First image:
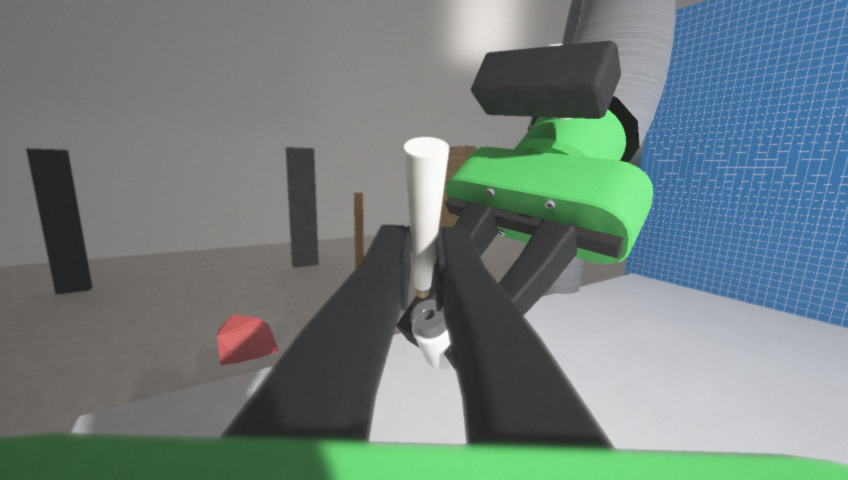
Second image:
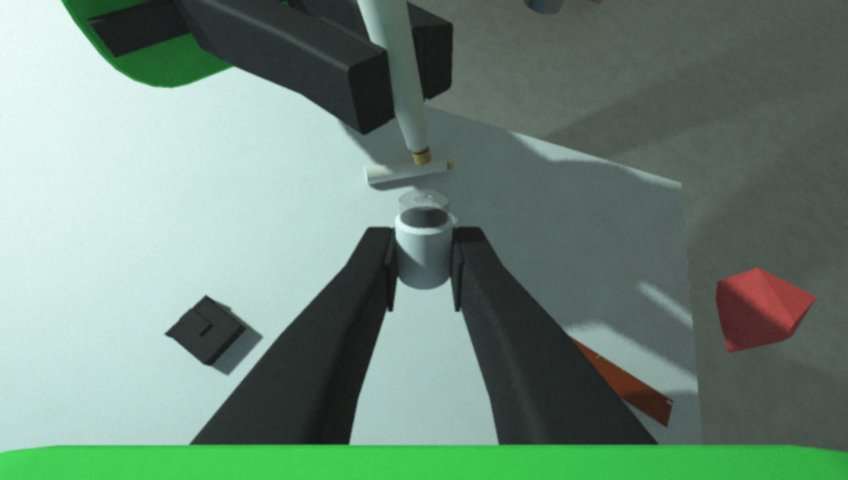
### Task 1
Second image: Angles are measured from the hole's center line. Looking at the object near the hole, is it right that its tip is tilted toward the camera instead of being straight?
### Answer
No
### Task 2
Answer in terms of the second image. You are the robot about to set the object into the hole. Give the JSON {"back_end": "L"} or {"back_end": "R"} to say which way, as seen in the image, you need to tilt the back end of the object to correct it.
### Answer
{"back_end": "R"}
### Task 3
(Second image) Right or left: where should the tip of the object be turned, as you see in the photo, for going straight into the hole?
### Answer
left
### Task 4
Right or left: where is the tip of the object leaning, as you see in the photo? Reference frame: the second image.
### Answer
right
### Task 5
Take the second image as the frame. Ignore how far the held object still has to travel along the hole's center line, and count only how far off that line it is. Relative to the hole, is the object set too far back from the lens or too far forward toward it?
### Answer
Too far forward toward the lens, 1.2 mm.
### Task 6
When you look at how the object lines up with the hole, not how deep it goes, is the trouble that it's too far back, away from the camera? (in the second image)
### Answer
No
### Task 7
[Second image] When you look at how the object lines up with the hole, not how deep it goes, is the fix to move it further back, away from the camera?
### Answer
Yes
